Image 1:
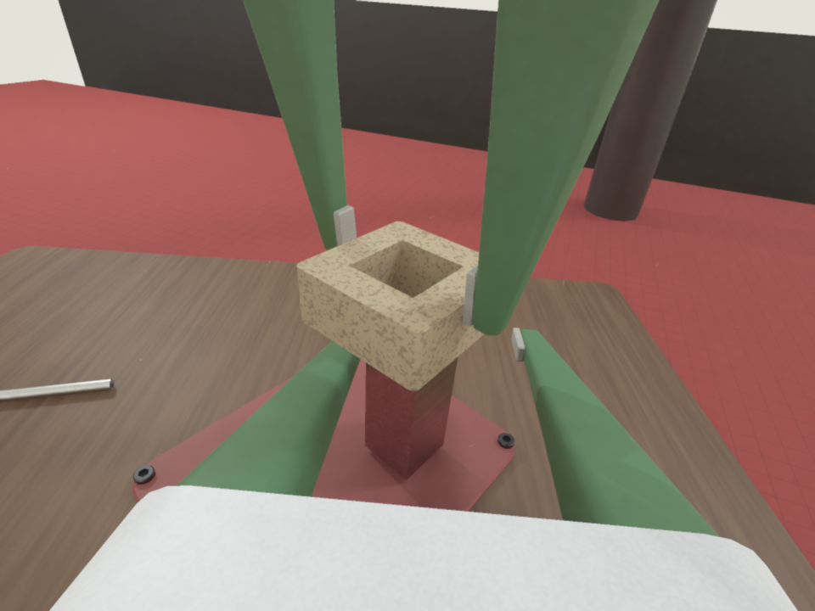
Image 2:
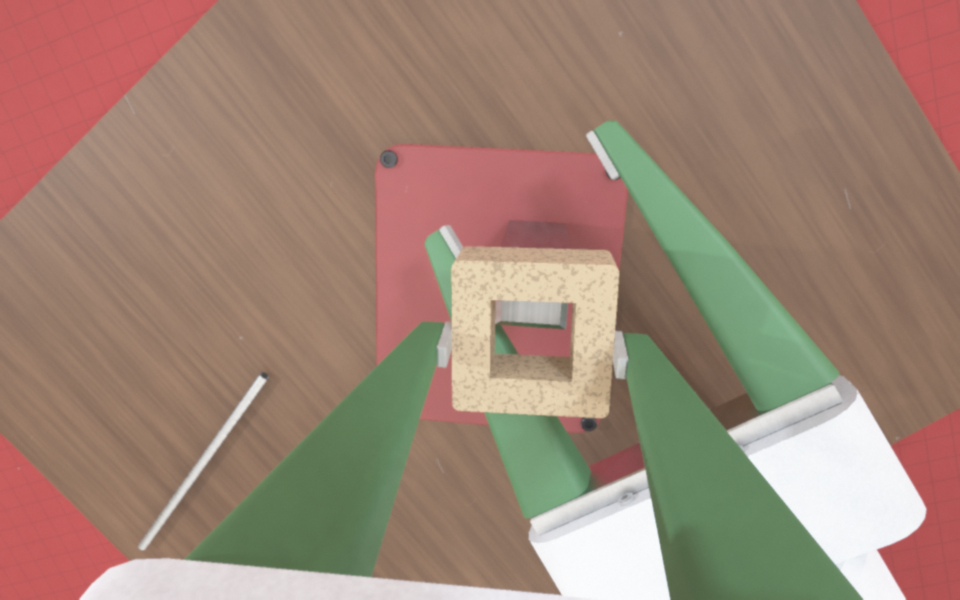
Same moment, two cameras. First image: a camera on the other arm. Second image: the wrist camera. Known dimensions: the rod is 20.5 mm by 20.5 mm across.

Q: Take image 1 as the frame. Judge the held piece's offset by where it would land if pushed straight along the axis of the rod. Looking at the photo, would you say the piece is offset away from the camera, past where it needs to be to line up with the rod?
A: No
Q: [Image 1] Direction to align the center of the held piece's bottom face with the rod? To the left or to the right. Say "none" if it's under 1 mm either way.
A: right
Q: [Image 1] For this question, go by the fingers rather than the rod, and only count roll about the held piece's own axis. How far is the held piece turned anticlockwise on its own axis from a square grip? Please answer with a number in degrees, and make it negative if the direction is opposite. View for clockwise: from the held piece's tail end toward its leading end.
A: 1
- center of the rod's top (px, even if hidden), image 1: (416, 314)
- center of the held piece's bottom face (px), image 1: (403, 319)
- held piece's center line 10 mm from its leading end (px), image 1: (405, 289)
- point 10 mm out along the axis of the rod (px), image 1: (418, 286)
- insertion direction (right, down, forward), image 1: [-0.06, 0.82, 0.56]
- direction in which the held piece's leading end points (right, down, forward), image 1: [-0.06, 0.82, 0.56]
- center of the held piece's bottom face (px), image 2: (533, 319)
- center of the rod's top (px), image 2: (532, 294)
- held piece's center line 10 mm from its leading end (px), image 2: (532, 331)
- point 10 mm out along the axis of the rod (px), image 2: (531, 305)
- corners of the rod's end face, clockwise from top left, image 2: (504, 263), (564, 267), (559, 324), (500, 320)
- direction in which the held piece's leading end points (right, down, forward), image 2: [0.10, -0.29, 0.95]
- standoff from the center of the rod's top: 2.1 mm
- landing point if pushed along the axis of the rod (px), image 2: (533, 317)
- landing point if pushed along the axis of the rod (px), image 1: (403, 325)
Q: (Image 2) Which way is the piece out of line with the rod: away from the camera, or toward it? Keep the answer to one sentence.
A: It is out of line away from the camera.
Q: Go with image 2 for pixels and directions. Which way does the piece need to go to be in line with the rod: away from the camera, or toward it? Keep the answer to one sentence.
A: It needs to go toward the camera.
